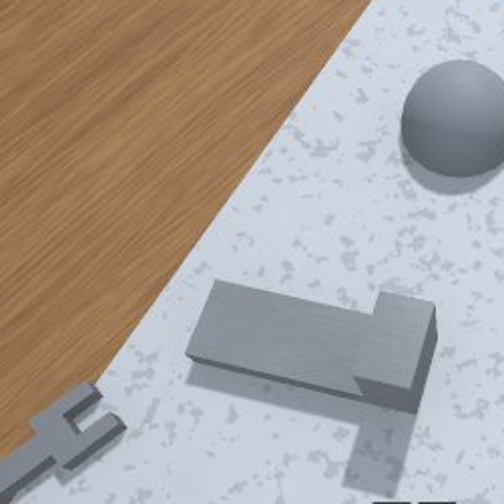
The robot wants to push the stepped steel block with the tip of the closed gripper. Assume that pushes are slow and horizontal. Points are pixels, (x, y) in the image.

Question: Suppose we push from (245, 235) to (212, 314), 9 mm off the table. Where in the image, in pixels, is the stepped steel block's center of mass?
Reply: (342, 347)

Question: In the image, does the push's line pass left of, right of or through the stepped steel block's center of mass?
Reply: Left of it

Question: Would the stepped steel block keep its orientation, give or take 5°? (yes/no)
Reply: no
